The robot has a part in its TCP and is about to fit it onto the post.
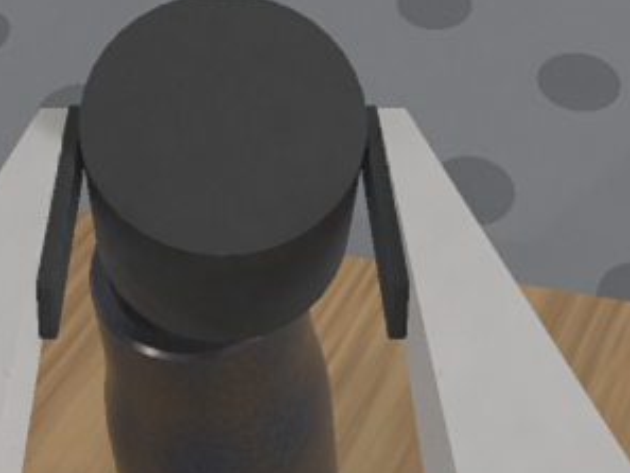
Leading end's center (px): (221, 211)
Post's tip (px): (196, 260)
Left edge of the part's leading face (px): (94, 230)
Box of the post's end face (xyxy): [92, 177, 299, 353]
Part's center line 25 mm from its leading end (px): (222, 128)
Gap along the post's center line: 11.7 mm
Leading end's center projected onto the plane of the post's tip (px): (229, 263)

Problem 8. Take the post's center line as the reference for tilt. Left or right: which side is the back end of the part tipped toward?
Right

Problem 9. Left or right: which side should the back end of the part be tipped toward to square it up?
Left

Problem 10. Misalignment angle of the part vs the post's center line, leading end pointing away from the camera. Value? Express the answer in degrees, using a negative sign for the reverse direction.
16

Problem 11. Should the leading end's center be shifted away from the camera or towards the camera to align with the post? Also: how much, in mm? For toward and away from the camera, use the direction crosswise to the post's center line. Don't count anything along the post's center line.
Away, 1.7 mm

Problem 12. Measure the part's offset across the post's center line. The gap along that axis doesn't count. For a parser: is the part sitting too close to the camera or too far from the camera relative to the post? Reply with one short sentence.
It is too close to the camera.
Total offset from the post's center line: 5.1 mm
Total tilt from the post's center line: 16 deg
